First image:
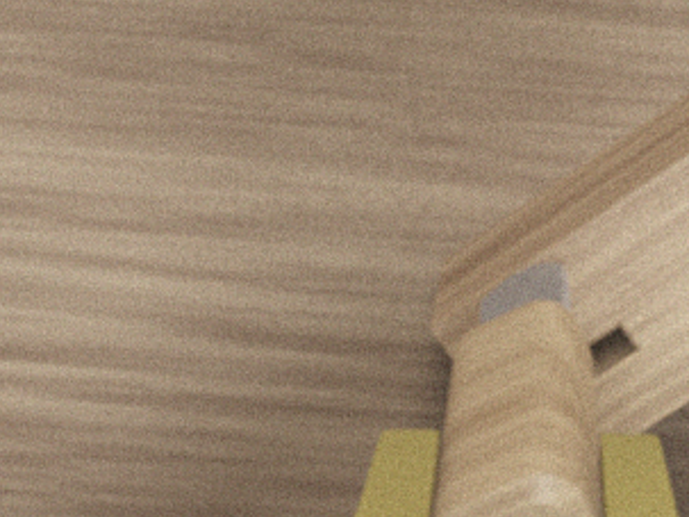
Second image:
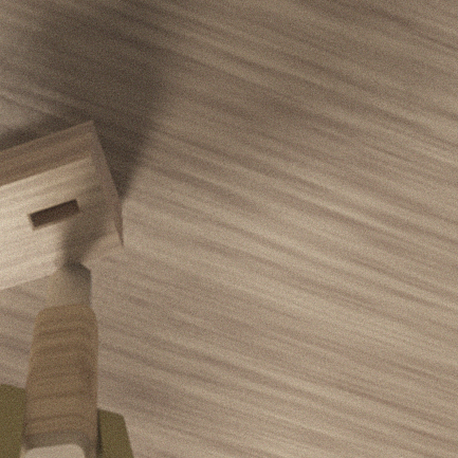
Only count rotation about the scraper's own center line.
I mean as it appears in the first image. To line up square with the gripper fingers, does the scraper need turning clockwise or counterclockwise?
clockwise
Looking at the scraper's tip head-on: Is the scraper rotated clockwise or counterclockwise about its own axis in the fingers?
clockwise
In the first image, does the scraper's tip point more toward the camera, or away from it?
away
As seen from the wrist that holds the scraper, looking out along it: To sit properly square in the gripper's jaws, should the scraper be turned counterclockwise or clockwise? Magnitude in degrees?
clockwise, 27°
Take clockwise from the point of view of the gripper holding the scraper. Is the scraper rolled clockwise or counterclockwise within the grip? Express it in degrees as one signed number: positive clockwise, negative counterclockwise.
-27
